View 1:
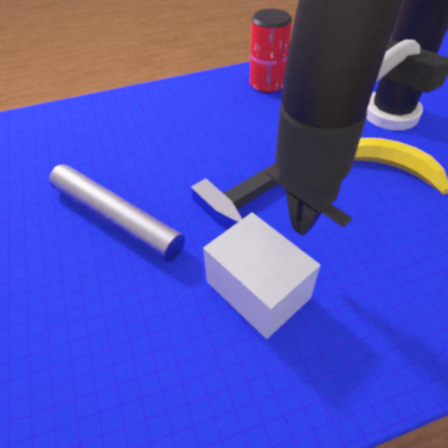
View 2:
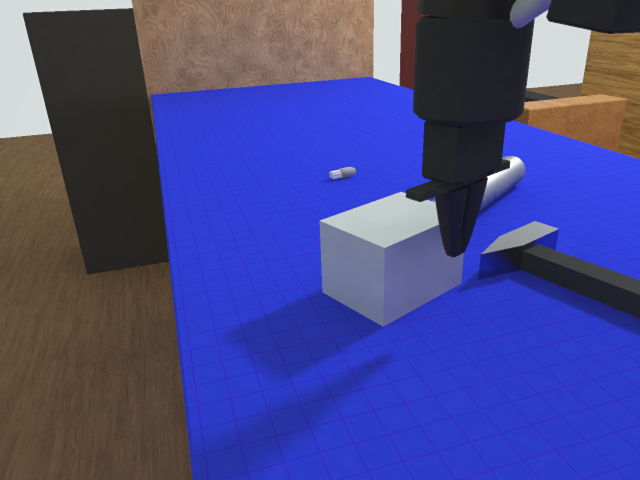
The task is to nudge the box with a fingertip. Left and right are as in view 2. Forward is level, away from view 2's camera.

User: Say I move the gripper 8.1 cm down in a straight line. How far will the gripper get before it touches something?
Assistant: About 5.5 cm
